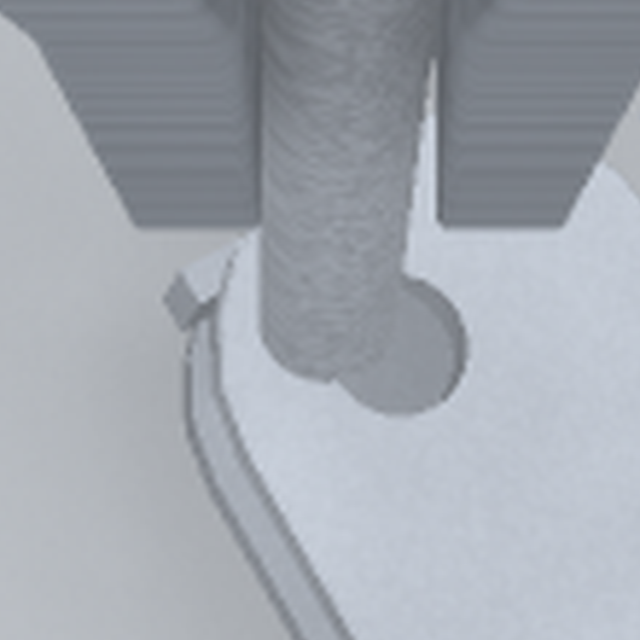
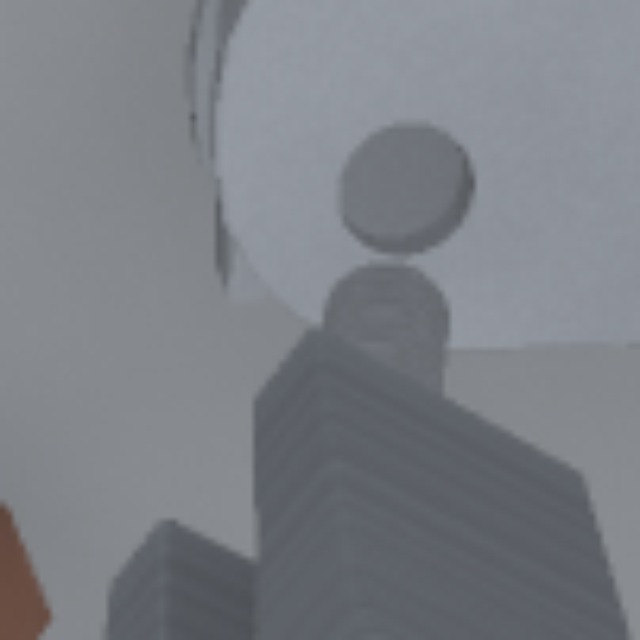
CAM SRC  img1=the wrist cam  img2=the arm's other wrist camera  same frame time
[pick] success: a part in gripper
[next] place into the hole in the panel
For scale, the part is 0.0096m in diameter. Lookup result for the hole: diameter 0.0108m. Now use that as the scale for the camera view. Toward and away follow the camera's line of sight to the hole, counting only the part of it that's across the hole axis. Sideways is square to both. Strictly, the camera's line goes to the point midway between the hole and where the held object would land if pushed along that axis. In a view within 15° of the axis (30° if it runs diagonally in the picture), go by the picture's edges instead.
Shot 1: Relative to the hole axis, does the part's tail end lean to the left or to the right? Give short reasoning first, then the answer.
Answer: Tip at (326, 326)
30 mm back along its center line: (341, 116)
If it were straight, that would be at (433, 207)
The difference has a component of 88.3 px to the left
At about 16.8 px/mm, that's 88.3 / 16.8 = 5.3 mm
Its tail end leans asin(5.3 / 30) = 10° that way, so its tip points to the right
So: Left

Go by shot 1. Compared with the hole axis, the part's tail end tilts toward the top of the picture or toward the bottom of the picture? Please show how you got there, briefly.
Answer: Tip at (326, 326)
30 mm back along its center line: (341, 116)
If it were straight, that would be at (433, 207)
The difference has a component of 90.8 px toward the top of the picture
At about 16.49 px/mm, that's 90.8 / 16.49 = 5.5 mm
Its tail end leans asin(5.5 / 30) = 11° that way, so its tip points toward the bottom of the picture
So: Up

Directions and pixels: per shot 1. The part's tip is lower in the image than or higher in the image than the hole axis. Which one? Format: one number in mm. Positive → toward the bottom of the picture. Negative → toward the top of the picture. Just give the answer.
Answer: 1.1

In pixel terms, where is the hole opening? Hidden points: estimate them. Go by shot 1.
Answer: (397, 344)

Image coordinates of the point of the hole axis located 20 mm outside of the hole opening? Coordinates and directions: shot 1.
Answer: (468, 277)

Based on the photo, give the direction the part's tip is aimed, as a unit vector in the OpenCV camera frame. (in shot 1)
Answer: [-0.04, 0.40, 0.92]

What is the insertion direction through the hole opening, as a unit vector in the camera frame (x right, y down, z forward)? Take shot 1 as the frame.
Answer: [-0.22, 0.22, 0.95]

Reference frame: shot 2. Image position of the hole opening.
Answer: (406, 190)

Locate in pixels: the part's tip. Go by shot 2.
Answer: (387, 313)

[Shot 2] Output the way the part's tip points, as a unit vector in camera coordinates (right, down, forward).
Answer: [0.16, -0.52, 0.84]

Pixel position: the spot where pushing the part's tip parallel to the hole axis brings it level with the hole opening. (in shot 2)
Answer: (366, 273)

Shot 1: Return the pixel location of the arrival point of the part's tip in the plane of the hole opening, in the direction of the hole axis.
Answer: (301, 353)

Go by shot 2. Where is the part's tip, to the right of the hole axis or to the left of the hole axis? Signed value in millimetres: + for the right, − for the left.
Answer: -5.8

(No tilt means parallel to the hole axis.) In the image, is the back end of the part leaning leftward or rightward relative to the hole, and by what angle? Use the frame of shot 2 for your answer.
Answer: Leftward, 14°

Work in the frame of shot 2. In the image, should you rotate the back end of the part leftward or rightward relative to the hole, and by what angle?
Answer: Rightward, 14°
